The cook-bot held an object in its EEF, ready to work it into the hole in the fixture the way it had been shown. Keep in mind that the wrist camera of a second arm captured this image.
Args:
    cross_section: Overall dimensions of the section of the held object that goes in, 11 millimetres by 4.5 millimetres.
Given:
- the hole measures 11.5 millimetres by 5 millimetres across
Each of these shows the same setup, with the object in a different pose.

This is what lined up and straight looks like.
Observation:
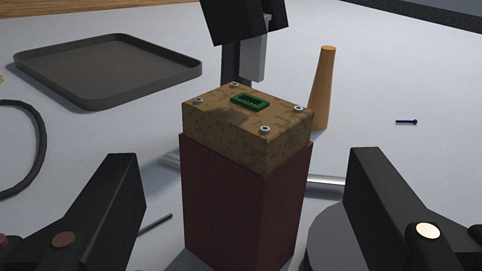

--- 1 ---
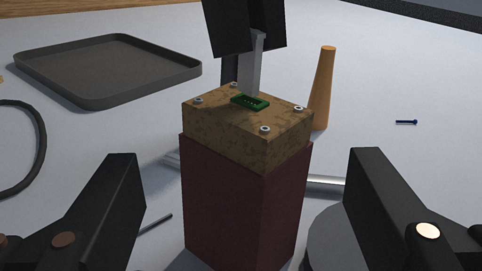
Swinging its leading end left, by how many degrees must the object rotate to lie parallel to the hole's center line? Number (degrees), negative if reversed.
-1
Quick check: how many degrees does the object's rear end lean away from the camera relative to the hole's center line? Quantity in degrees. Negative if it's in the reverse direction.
+1
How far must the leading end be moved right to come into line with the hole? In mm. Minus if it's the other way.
+1.3
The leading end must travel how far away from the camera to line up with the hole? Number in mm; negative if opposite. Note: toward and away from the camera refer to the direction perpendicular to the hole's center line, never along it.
-1.0

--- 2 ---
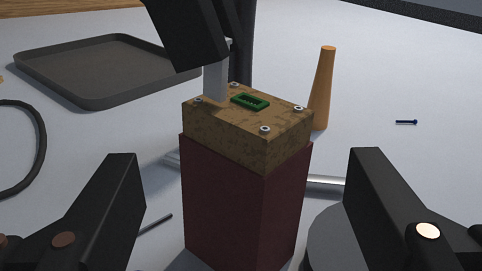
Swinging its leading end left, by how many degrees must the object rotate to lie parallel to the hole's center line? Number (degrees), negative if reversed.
-2
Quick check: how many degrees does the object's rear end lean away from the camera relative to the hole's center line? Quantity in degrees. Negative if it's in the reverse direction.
-1
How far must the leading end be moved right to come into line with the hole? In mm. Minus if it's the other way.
+16.3
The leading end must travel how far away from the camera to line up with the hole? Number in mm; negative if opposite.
+1.8

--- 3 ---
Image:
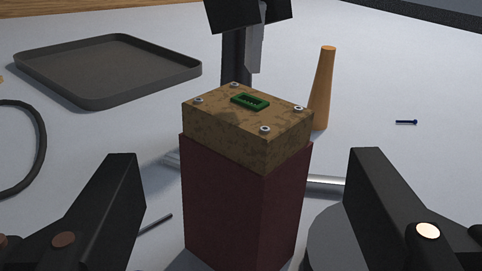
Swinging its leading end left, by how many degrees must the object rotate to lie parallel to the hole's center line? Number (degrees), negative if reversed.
0
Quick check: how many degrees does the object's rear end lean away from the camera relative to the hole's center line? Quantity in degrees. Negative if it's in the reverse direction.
0
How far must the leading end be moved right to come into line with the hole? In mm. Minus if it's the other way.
0.0
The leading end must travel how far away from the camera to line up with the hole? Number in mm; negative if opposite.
0.0

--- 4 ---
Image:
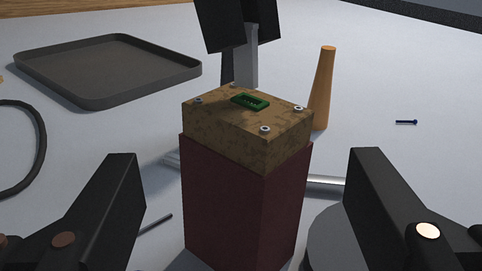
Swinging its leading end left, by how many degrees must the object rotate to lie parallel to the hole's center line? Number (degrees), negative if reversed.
+4
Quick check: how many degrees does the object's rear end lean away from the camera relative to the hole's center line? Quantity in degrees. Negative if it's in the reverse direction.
+6
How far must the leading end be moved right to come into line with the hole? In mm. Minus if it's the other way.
+2.1
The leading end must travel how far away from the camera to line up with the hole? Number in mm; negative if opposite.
-3.3

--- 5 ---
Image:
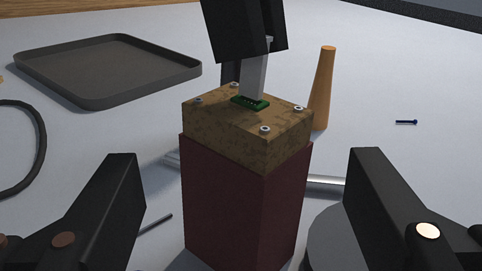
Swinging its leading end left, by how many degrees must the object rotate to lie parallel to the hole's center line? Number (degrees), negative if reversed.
-3
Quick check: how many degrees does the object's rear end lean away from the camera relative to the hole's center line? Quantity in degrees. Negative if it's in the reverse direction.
+4
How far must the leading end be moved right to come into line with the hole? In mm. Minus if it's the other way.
0.0
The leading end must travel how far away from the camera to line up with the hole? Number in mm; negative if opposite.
0.0
